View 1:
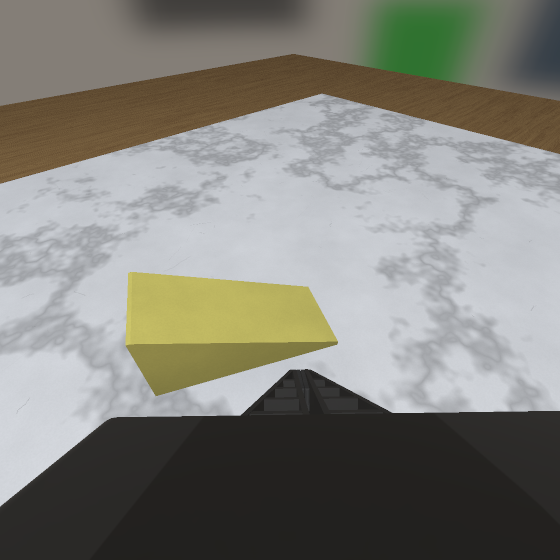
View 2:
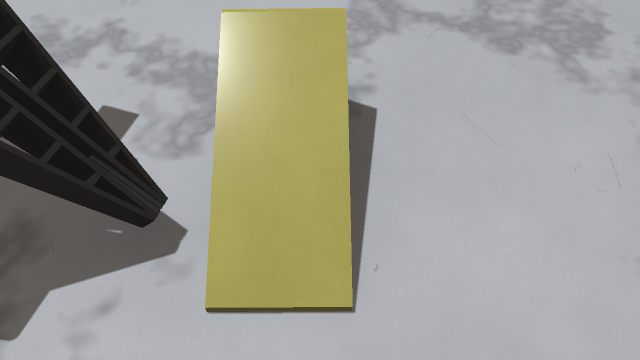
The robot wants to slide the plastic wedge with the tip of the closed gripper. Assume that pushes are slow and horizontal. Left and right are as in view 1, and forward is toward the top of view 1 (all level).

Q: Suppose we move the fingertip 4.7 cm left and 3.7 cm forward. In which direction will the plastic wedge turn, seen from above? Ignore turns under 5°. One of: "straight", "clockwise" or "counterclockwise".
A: counterclockwise

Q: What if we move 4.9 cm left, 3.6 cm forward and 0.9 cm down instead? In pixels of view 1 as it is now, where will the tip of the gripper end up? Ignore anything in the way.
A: [214, 331]

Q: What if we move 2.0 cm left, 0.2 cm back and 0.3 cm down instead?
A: [261, 385]

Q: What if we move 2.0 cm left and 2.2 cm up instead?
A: [258, 354]

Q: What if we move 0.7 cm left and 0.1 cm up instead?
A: [286, 376]
